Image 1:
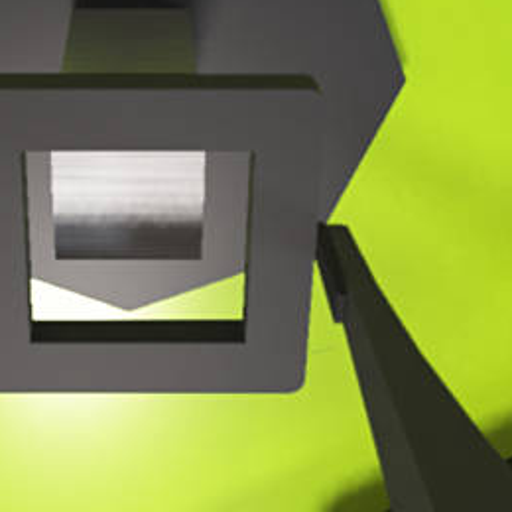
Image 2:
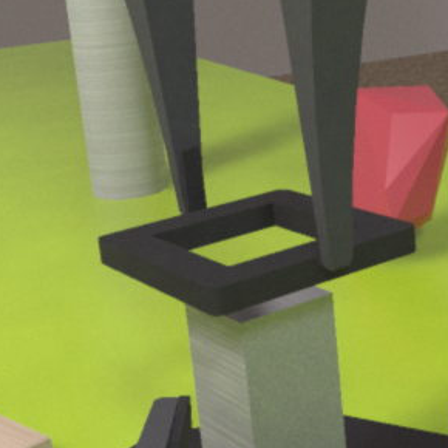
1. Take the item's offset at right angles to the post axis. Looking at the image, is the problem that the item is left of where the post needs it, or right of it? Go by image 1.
It's right of it.
